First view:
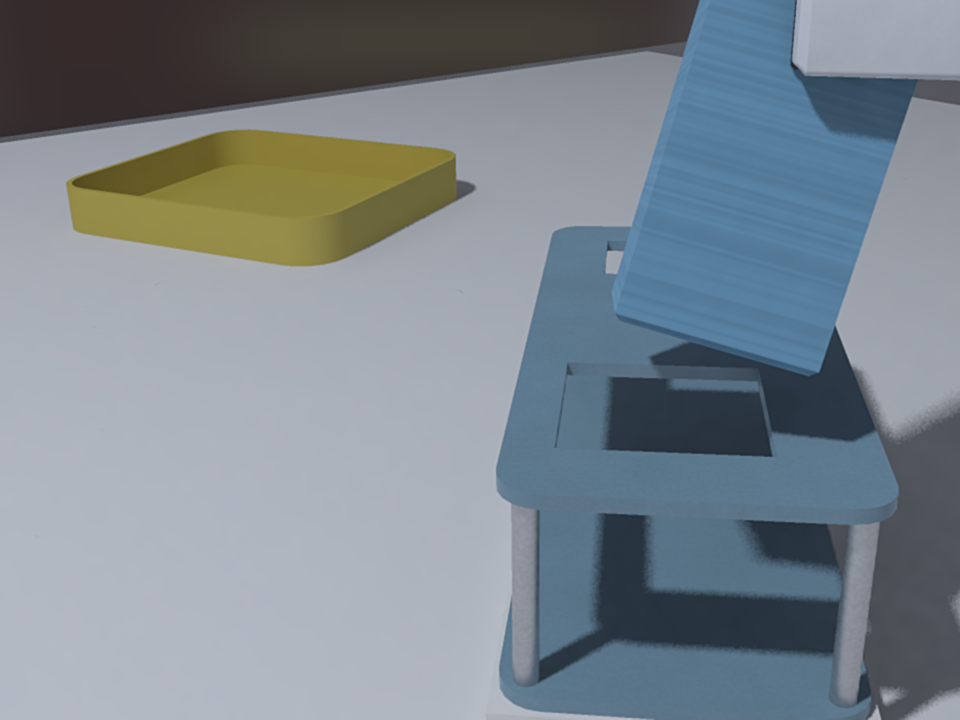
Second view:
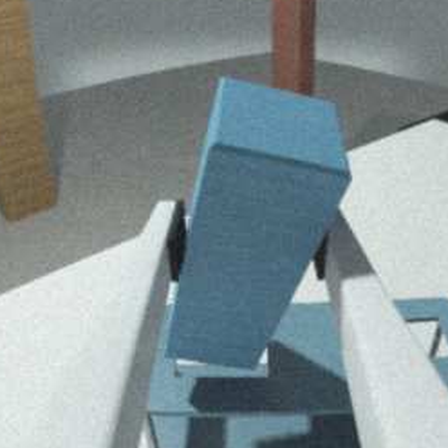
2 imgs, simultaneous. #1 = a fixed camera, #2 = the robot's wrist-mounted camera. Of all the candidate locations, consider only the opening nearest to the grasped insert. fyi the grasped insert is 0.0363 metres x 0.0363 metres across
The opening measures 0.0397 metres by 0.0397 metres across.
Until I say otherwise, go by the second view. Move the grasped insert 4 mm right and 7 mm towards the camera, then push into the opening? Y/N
No. That move goes the wrong way. Swing the grasped insert's tail end 12.7° left and 16.8° away from the camera, pivoting on its leading end. Move the grasped insert 4 mm right and 7 mm away from the camera. Then guide it straight in.
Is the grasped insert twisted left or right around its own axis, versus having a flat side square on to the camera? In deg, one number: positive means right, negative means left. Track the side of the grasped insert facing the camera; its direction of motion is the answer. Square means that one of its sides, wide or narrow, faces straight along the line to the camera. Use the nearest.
11.4
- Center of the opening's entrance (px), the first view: (663, 405)
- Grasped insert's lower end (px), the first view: (704, 335)
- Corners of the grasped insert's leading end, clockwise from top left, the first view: (615, 300), (778, 347), (808, 376), (619, 321)
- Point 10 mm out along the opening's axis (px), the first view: (665, 358)
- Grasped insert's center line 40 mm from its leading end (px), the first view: (771, 125)
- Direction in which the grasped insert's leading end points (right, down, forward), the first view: [-0.27, 0.95, 0.17]
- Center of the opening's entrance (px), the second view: (222, 344)
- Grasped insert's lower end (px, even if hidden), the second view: (212, 327)
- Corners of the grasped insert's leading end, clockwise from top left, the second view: (176, 289), (252, 301), (251, 368), (167, 356)
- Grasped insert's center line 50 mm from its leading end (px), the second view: (238, 249)
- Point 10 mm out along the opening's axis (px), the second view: (221, 328)
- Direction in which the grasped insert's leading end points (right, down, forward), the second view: [-0.25, 0.69, 0.68]
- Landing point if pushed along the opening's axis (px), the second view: (214, 355)
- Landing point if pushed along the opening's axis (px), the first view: (700, 413)
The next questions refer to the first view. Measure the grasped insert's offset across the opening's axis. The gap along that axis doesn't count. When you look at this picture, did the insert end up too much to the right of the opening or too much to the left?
right
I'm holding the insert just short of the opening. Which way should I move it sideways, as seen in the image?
Left.
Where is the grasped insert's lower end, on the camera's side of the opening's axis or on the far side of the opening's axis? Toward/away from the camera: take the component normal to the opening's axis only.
Camera's side
